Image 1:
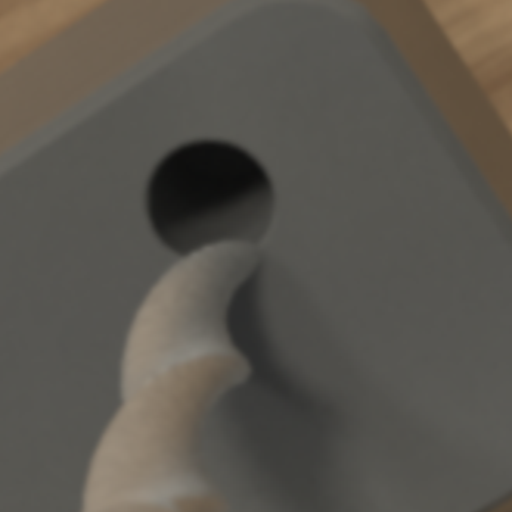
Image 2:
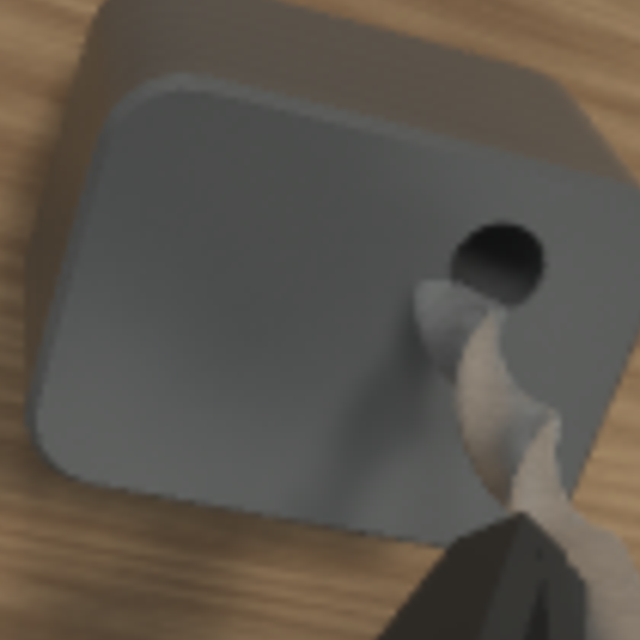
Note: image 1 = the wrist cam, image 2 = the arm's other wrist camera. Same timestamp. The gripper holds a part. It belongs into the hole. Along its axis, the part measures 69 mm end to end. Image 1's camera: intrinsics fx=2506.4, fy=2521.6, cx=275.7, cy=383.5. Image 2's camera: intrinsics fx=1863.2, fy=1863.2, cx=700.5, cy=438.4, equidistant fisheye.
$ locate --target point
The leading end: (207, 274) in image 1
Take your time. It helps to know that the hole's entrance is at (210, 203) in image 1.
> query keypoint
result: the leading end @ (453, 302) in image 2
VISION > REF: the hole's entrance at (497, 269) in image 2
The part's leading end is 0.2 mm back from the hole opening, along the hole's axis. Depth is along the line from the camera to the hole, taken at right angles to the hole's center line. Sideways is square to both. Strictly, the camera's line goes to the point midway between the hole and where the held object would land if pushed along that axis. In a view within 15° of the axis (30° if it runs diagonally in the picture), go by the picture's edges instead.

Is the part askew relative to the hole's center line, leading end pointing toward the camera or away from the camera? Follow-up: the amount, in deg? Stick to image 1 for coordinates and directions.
toward, 1 deg
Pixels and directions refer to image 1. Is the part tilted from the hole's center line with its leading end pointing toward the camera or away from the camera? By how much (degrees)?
toward, 1 deg
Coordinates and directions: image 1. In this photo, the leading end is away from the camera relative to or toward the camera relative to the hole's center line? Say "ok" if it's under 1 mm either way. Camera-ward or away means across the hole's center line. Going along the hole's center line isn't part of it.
away
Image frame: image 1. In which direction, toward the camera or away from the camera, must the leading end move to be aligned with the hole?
toward
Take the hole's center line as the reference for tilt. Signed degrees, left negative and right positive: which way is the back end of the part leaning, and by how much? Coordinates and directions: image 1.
-2°
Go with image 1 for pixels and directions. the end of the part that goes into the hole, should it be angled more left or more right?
left
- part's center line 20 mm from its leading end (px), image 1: (176, 409)
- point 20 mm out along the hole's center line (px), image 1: (192, 327)
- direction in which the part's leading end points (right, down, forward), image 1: [0.05, -0.38, 0.92]
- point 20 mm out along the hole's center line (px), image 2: (565, 393)
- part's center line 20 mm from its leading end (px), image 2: (508, 425)
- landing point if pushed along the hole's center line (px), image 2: (452, 300)
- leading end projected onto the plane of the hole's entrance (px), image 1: (207, 273)
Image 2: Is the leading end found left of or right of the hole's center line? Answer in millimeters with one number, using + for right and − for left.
-4.2
